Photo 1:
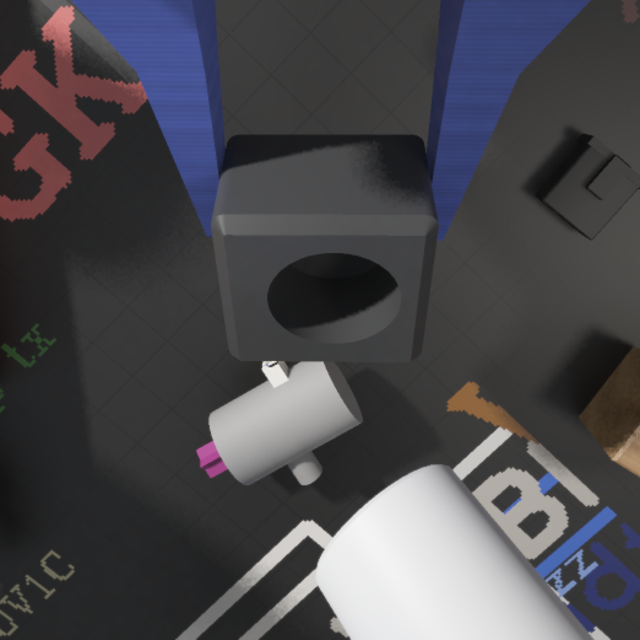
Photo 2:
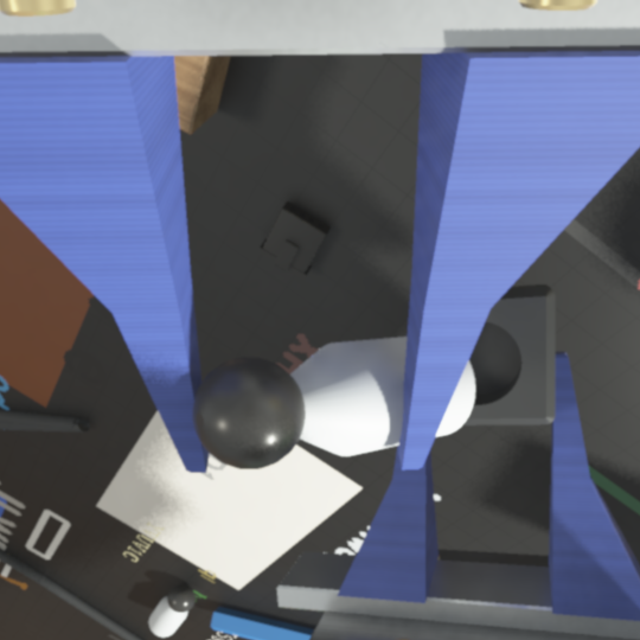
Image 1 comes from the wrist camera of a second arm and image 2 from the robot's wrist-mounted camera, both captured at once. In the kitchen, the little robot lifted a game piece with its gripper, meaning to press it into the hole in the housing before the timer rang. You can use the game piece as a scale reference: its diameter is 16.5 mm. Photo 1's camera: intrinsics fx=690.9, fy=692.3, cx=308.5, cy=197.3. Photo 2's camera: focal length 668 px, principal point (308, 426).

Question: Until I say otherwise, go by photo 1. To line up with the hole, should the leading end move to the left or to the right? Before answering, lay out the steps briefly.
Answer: Leading end at (383, 521), hole at (334, 301)
Gap along the axis ≈ 27.5 mm
Pushed straight in, it lands at (371, 304)
Its miss has a component of 37.0 px to the right
Scale that way ≈ 7.92 px/mm
Offset = 37.0 / 7.92 = 4.7 mm
So: left

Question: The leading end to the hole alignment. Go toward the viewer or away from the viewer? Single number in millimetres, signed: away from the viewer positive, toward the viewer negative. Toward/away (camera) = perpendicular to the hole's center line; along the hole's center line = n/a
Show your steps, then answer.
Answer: Leading end at (383, 521), hole at (334, 301)
Gap along the axis ≈ 27.5 mm
Pushed straight in, it lands at (371, 304)
Its miss has a component of 4.6 px away from the viewer
Scale that way ≈ 5.33 px/mm
Offset = 4.6 / 5.33 = 0.9 mm
So: -0.9

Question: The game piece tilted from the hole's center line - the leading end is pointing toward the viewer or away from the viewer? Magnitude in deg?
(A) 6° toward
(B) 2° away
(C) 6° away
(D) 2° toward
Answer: A

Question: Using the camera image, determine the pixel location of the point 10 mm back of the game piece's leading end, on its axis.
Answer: (454, 620)

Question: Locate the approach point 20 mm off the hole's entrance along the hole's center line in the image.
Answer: (334, 446)

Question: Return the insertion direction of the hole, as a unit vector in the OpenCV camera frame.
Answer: [0.03, -0.64, 0.77]

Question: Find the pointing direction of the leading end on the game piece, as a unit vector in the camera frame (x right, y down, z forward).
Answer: [-0.55, -0.57, 0.61]

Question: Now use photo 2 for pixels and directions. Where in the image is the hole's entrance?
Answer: (477, 363)

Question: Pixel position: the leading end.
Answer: (436, 385)

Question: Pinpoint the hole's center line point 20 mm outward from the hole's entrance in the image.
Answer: (469, 380)

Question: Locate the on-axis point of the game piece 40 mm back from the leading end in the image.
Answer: (224, 417)

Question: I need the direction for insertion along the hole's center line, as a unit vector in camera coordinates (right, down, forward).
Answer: [0.30, -0.23, 0.93]

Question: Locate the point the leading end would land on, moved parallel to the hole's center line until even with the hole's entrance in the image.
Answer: (453, 361)
